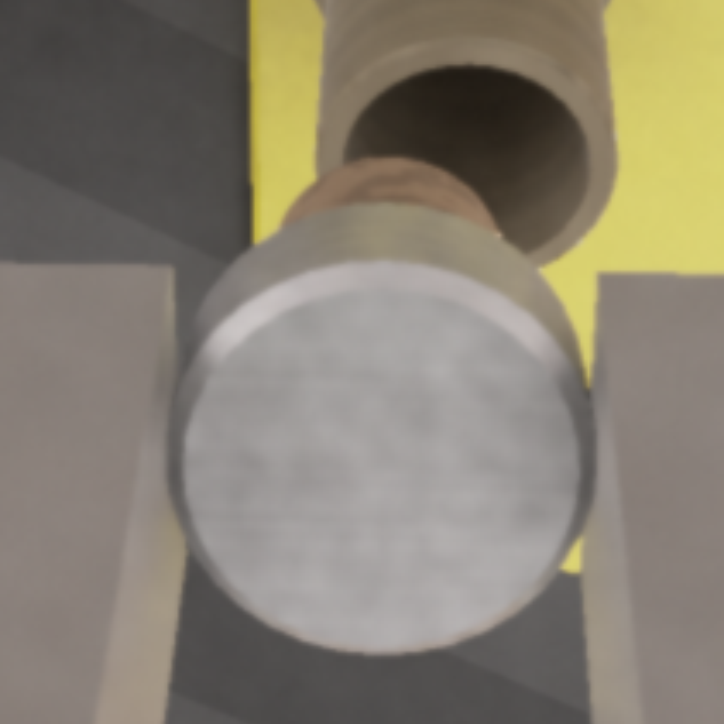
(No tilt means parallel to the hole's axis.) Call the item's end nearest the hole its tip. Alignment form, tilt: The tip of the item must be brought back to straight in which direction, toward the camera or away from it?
The tip must be brought back 16° toward the camera.

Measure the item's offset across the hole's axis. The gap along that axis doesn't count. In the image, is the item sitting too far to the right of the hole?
No
